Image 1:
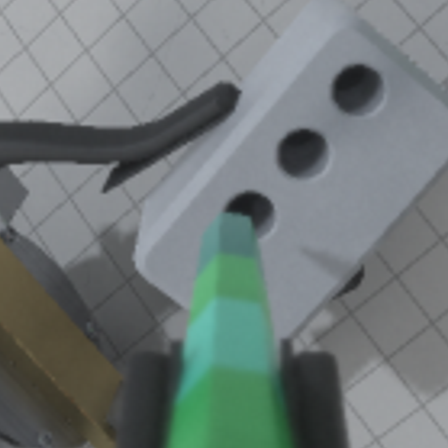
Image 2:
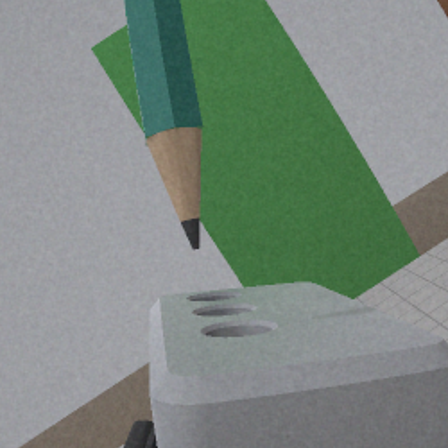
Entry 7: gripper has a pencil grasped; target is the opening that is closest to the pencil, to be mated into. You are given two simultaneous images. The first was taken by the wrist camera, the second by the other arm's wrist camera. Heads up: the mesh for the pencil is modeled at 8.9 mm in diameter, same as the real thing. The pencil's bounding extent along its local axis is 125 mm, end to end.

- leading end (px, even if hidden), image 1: (230, 221)
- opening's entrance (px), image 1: (250, 217)
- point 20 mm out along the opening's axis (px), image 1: (254, 257)
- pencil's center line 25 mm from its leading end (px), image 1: (230, 249)
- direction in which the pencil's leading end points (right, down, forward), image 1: [0.00, -0.04, 1.00]
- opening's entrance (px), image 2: (238, 328)
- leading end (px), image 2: (196, 249)
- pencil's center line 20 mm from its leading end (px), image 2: (168, 105)
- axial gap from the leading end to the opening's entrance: 11.1 mm
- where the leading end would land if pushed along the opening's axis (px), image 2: (203, 331)
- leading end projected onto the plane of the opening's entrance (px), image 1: (229, 201)
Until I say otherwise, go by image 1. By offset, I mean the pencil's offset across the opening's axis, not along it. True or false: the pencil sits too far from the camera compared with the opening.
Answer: False
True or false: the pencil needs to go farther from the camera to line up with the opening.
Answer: True
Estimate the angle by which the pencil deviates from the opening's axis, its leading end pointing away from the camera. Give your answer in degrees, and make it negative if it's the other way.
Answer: 10.2
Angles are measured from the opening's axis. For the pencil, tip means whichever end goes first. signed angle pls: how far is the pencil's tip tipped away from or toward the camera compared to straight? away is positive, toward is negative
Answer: +10.2°
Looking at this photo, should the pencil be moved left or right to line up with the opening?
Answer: It should be moved right.
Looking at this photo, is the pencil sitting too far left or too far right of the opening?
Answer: It's sitting too far left.
